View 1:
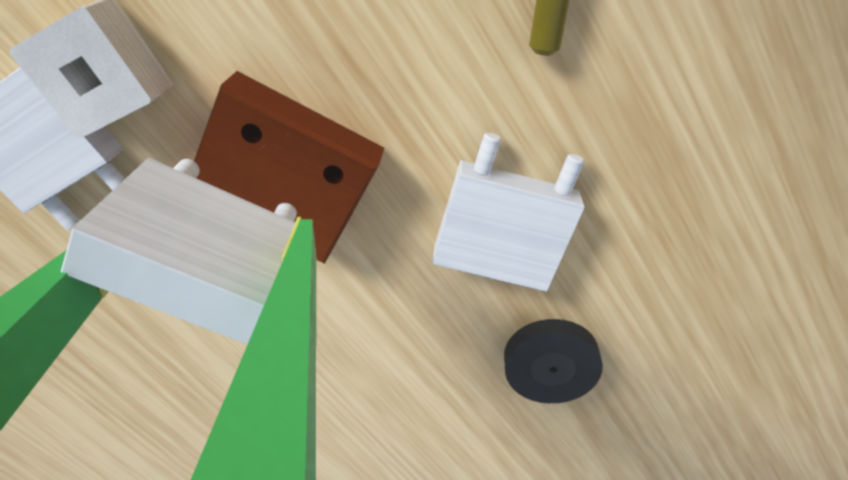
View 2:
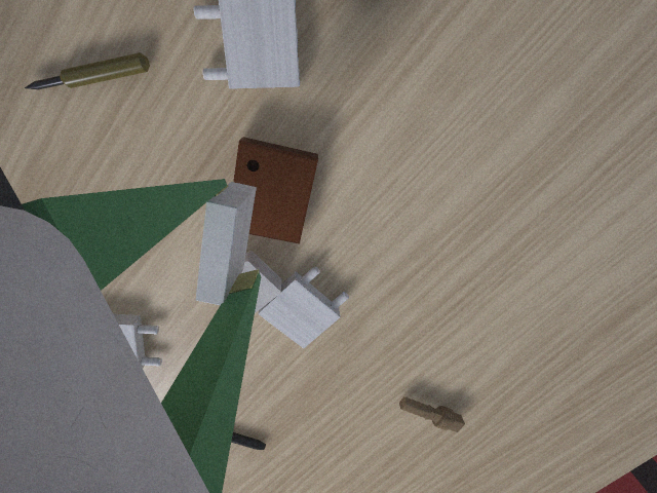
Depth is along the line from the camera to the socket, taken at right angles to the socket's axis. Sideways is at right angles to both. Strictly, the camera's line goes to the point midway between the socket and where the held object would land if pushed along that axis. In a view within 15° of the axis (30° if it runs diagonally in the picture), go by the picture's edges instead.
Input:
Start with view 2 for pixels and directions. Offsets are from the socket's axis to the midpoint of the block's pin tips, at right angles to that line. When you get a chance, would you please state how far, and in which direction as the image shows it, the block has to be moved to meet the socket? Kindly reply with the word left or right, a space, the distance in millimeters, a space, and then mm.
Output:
left 4.4 mm

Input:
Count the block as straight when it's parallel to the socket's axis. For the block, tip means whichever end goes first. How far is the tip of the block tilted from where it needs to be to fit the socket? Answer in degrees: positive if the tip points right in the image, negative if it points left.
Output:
+5°

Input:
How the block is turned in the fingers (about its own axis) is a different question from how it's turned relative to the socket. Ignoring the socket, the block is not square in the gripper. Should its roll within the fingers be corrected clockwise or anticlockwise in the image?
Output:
Anticlockwise

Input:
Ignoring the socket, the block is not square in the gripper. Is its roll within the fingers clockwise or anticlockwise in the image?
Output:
Clockwise

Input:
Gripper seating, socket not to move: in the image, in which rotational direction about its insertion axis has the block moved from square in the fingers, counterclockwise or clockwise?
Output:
Clockwise

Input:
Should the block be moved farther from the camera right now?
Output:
No

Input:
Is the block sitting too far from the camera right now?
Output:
Yes
